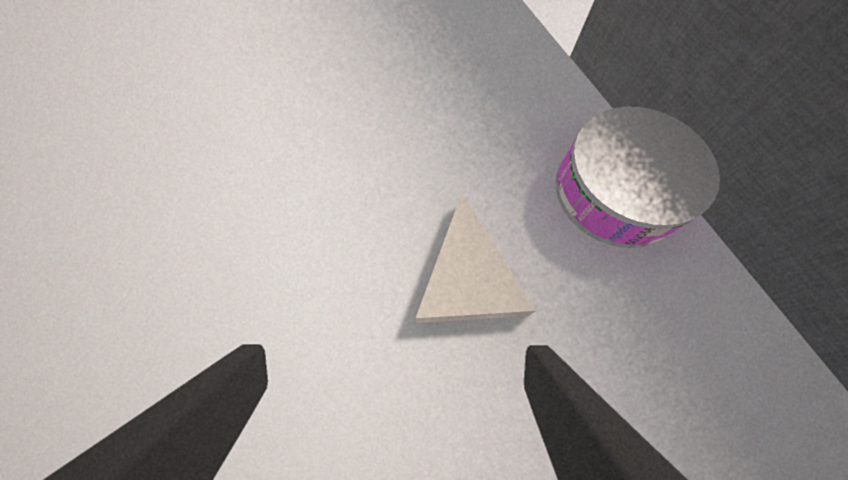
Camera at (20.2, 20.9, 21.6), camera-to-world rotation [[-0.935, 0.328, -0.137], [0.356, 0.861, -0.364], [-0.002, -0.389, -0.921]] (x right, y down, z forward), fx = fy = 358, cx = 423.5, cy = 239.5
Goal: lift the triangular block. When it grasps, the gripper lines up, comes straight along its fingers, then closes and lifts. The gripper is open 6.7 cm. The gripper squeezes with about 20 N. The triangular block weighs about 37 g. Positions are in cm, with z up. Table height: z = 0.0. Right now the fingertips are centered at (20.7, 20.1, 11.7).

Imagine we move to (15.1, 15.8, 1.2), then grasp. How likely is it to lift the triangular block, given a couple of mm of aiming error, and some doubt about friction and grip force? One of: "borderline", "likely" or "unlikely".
borderline
